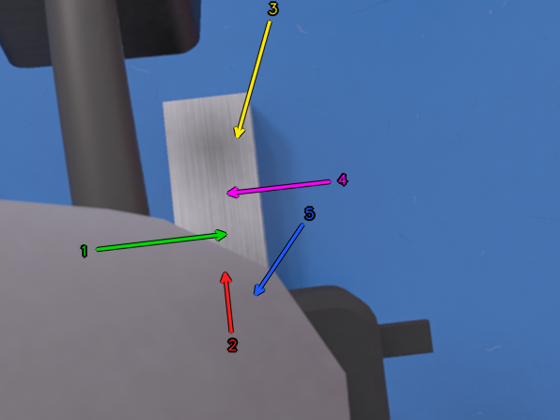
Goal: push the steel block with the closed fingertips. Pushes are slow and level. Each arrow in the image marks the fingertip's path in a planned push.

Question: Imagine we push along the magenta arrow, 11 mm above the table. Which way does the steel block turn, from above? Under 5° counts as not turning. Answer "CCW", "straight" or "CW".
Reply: straight
